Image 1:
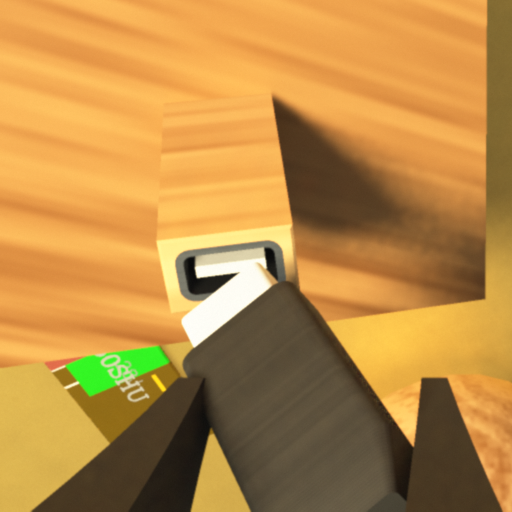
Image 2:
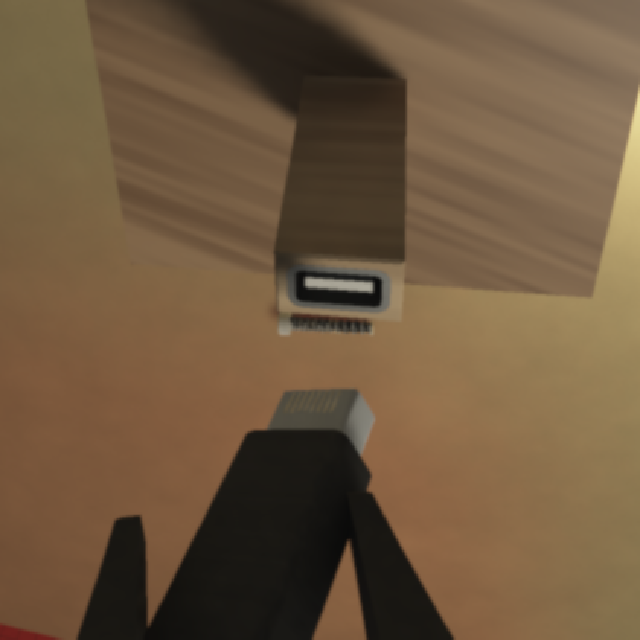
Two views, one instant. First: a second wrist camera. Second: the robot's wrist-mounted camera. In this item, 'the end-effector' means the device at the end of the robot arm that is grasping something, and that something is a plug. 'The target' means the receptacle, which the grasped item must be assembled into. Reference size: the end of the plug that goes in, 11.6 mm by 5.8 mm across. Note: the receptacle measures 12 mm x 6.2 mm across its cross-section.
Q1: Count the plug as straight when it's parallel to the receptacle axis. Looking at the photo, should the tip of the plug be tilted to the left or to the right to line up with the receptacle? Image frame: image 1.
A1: To the right.

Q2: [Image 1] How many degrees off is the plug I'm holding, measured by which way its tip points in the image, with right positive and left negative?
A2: -15°

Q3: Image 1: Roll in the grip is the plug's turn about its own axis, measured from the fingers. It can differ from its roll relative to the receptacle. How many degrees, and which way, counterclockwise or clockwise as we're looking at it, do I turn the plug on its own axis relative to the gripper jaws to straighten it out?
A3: 28 degrees clockwise

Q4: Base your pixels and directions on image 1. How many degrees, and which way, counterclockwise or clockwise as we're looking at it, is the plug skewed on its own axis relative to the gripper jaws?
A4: 28 degrees counterclockwise

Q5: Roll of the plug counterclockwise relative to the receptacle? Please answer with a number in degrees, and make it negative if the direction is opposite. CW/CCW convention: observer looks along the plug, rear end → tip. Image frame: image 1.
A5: 28

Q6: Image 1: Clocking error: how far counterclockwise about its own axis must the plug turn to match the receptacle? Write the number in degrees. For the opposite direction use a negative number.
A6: -28

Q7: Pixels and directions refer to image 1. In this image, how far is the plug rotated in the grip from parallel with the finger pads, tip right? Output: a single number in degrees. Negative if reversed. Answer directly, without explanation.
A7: -29

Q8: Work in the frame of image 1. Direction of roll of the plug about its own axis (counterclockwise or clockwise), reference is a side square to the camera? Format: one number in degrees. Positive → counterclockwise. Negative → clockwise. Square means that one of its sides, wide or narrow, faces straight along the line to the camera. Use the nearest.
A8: 12

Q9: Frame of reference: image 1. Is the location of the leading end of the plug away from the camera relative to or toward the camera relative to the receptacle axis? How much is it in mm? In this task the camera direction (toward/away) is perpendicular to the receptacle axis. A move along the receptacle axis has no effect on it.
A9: toward, 5 mm

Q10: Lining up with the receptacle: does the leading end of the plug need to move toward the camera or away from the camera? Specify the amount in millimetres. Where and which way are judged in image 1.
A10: away, 5 mm
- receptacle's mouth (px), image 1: [231, 271]
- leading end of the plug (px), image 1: [231, 302]
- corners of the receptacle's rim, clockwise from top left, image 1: [182, 257], [273, 246], [278, 283], [189, 295]
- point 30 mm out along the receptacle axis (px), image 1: [240, 419]
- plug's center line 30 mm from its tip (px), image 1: [324, 461]
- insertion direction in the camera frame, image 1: [-0.24, -0.52, 0.82]
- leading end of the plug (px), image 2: [329, 404]
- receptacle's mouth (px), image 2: [338, 289]
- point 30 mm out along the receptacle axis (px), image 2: [320, 486]
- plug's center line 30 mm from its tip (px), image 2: [231, 627]
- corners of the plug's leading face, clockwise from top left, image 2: [282, 389], [357, 386], [377, 419], [302, 420]
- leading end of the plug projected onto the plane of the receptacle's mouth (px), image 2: [336, 315]
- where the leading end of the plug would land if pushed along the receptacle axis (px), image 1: [227, 238]
